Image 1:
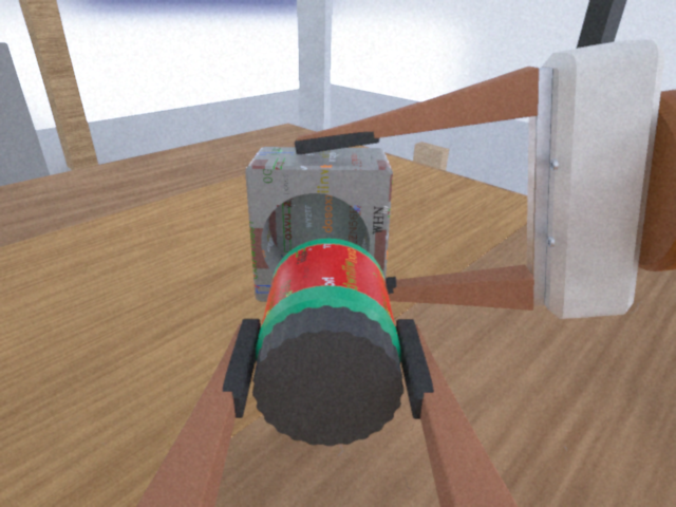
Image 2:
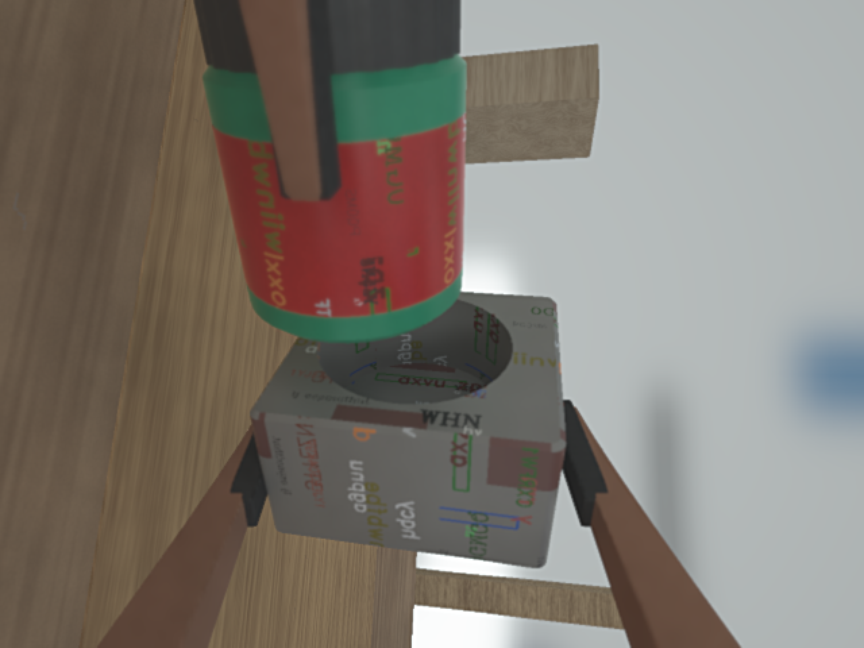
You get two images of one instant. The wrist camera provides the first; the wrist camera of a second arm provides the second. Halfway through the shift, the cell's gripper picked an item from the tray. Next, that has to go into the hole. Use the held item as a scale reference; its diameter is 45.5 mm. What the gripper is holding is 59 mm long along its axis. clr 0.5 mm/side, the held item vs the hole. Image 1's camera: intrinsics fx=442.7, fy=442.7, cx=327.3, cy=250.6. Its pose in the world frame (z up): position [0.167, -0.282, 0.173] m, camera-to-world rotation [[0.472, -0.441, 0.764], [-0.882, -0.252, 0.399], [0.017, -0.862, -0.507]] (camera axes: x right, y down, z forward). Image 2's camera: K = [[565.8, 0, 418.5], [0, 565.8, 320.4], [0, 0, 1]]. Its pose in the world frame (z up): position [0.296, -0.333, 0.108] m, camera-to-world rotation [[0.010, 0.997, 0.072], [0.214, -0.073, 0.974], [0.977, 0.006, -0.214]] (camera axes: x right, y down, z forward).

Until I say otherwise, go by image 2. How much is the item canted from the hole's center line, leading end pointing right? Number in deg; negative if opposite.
0.6
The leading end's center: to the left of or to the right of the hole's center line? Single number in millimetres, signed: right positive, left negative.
-12
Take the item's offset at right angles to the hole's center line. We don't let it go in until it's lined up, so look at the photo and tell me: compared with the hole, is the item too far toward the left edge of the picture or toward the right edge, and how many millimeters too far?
Toward the left edge, 12 mm
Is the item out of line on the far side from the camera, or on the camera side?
On the camera side, 3 mm.
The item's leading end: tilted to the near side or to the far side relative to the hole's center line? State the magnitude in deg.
0.9° to the far side
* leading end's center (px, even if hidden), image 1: (328, 287)
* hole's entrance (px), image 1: (315, 245)
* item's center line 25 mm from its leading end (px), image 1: (328, 323)
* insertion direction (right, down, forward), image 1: [0.02, -0.43, 0.90]
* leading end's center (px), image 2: (358, 289)
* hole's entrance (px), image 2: (415, 341)
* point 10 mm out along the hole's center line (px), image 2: (414, 305)
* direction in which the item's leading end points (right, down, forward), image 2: [0.03, 0.84, 0.54]
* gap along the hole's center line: 17 mm
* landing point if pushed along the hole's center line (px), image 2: (363, 351)
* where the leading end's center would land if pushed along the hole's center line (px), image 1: (329, 268)
